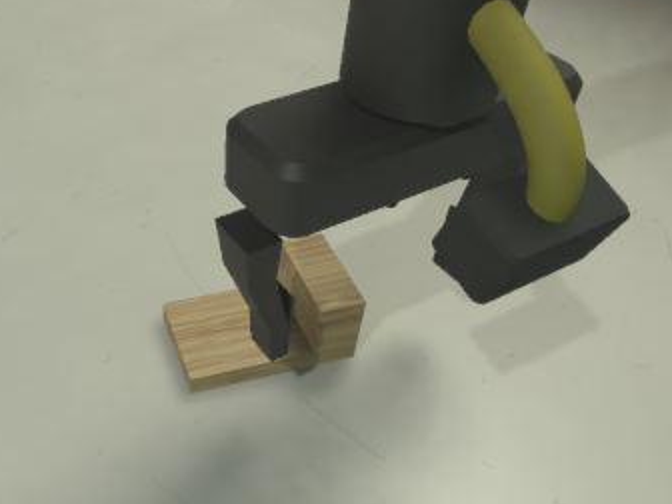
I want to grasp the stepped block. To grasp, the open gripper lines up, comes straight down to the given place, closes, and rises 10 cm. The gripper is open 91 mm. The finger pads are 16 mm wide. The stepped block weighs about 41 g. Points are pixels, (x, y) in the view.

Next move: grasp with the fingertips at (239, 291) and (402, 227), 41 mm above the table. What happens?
The fingers miss it, and close on air.
